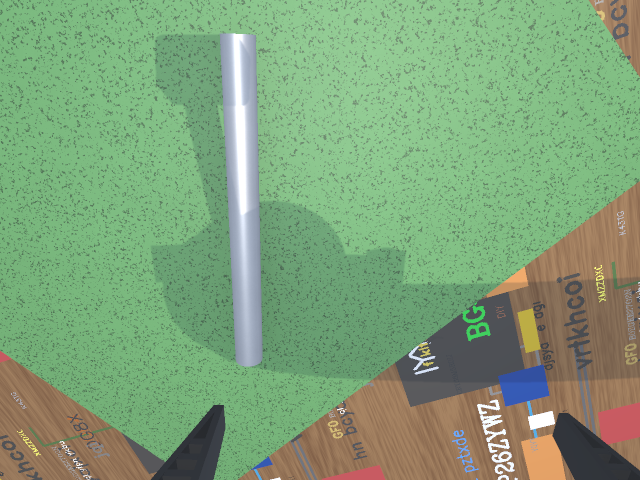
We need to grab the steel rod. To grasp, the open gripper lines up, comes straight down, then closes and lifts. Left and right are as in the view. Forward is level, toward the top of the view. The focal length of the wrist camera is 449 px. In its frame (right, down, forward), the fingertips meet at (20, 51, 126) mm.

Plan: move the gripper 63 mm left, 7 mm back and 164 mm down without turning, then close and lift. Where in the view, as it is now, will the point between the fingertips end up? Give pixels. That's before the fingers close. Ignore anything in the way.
(252, 230)

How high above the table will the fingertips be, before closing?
7 mm

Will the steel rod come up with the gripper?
Yes
